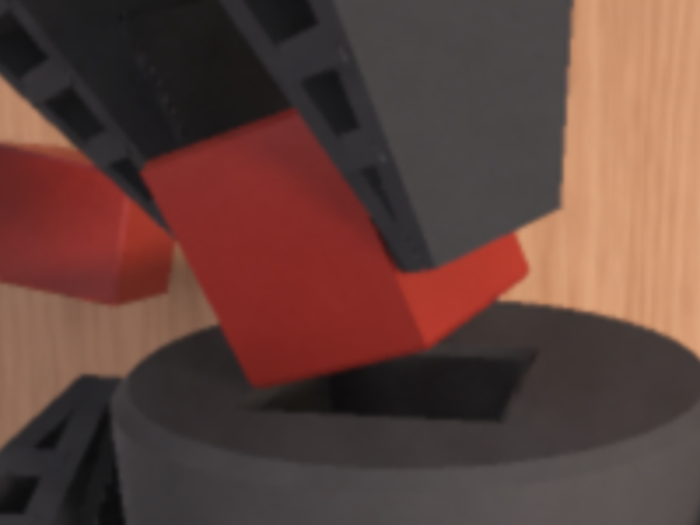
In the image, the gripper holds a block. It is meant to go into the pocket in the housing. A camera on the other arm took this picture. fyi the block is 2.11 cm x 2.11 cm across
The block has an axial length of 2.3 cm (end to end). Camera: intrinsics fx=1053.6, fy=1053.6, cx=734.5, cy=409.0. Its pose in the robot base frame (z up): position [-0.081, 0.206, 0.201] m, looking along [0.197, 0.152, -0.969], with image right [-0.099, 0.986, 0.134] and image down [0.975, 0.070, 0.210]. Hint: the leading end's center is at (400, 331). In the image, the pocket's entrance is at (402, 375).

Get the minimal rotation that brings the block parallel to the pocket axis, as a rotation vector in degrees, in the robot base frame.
[-3, 1, -22]
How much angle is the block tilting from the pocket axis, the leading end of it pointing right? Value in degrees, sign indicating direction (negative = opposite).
21
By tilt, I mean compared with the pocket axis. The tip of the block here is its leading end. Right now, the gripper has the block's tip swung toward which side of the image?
Right
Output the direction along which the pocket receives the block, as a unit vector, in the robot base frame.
[0.99, 0.05, -0.13]
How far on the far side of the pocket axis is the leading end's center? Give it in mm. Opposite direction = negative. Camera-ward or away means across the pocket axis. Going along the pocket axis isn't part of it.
-0.7
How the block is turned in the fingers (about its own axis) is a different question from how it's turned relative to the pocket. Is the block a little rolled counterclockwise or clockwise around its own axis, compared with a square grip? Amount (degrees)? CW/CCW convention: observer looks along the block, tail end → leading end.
Counterclockwise, 21 degrees
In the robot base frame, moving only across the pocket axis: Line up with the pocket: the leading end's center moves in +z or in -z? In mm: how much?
-z, 0.7 mm
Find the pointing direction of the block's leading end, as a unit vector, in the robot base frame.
[0.90, 0.42, -0.11]
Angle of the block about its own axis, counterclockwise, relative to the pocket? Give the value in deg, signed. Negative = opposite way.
-20
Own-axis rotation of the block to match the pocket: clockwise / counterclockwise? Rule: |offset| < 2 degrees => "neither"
Counterclockwise
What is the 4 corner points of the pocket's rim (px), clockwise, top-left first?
(248, 405), (326, 339), (528, 350), (494, 418)
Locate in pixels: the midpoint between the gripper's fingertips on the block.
(388, 258)
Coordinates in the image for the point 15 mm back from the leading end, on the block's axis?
(336, 189)
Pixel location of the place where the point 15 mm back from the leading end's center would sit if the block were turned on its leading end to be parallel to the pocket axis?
(395, 181)
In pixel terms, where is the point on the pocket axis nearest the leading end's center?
(401, 329)
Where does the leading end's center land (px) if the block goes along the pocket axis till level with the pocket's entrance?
(402, 377)
